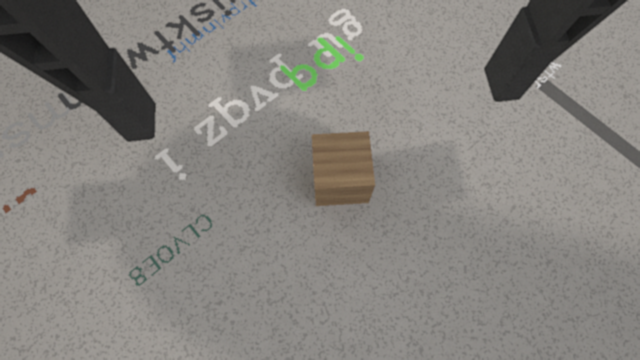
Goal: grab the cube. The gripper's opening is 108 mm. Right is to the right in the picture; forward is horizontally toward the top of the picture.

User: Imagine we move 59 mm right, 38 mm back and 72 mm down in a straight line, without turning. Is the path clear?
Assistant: No
